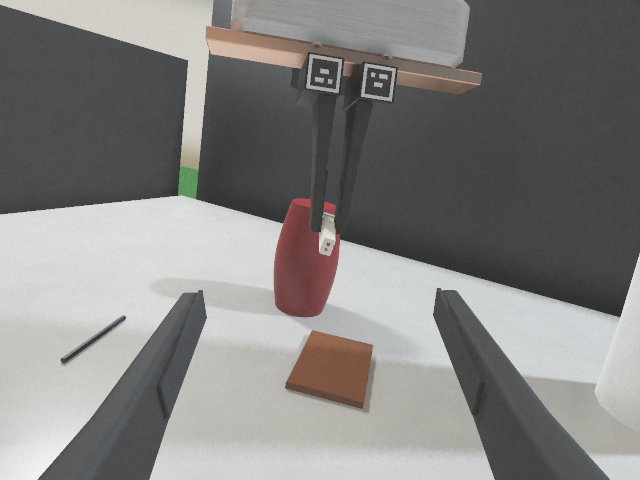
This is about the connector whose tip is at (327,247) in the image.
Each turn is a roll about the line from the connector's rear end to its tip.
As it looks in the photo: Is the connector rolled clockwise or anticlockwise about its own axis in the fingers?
Clockwise
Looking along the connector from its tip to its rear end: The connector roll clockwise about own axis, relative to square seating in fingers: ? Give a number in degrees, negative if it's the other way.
9
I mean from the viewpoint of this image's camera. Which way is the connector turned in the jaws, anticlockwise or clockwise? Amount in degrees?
Clockwise, 9 degrees
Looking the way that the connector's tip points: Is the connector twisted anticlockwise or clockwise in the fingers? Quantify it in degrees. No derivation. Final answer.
Anticlockwise, 9 degrees
